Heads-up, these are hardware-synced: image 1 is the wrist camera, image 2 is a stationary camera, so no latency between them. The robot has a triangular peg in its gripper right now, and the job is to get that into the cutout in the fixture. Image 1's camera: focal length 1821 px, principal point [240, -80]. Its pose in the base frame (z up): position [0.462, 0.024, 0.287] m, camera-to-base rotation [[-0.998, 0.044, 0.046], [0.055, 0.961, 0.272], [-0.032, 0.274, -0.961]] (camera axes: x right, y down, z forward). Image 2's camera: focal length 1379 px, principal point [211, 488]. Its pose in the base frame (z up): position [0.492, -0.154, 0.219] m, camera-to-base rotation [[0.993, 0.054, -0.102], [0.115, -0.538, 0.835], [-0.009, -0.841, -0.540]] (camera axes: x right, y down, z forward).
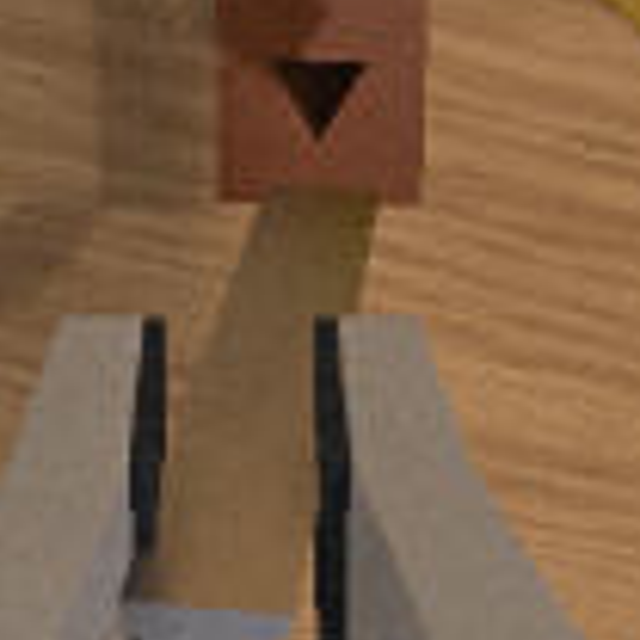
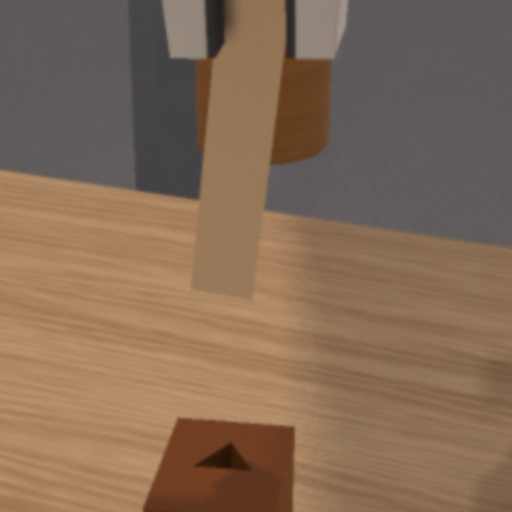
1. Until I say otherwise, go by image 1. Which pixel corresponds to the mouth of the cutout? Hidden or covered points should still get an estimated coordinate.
[319, 87]
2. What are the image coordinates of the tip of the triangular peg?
[322, 218]
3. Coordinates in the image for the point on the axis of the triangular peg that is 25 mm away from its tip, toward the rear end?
[296, 313]
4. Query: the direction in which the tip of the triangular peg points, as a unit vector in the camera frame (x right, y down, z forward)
[0.15, -0.22, 0.96]
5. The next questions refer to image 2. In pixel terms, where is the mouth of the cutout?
[225, 459]
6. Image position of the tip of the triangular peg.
[224, 286]
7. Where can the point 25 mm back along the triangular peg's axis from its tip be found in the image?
[236, 176]
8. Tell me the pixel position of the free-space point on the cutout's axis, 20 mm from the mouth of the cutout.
[225, 382]
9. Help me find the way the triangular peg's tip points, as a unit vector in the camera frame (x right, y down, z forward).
[-0.10, 0.80, 0.59]
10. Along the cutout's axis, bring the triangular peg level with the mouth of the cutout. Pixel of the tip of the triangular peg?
[225, 461]
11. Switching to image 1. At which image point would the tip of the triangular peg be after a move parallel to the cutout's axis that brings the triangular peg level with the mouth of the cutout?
[318, 81]
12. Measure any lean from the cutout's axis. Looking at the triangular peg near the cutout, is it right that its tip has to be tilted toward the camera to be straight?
Yes
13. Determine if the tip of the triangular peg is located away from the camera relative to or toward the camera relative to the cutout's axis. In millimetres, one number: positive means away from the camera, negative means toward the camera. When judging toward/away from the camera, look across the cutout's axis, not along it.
-0.9
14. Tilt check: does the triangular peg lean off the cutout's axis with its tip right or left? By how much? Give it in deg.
7 degrees right
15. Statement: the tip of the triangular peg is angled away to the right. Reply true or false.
true
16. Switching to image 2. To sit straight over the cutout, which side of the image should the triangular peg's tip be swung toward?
Right
